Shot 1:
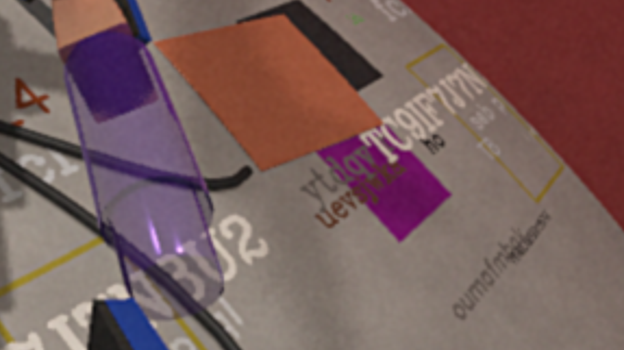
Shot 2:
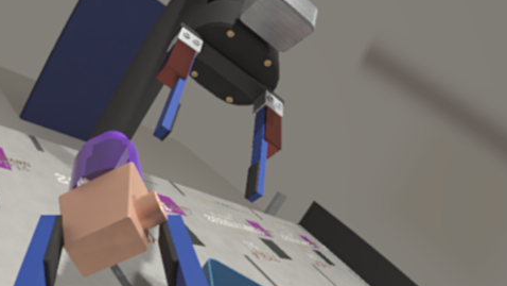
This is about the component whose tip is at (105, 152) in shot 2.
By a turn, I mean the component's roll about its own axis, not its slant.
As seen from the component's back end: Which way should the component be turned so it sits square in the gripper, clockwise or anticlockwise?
clockwise

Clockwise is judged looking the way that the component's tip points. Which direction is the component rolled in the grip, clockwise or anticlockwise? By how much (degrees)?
27° anticlockwise
